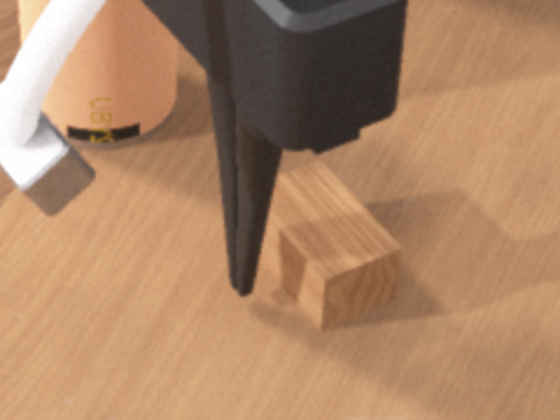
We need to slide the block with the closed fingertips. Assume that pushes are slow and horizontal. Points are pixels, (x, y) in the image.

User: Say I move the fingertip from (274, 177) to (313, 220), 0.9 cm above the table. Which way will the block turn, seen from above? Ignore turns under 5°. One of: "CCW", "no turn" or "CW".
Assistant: CW
